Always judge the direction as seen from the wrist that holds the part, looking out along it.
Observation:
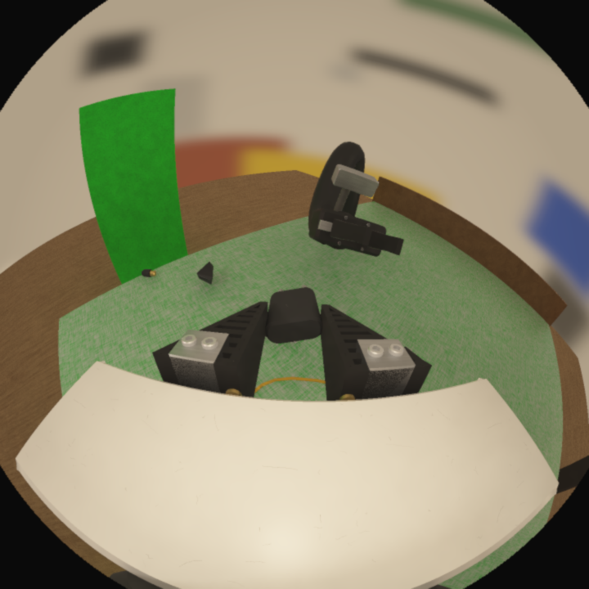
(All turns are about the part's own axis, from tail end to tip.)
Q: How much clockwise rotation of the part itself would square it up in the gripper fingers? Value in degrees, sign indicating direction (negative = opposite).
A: 12

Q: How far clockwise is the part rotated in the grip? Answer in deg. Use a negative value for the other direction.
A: -12
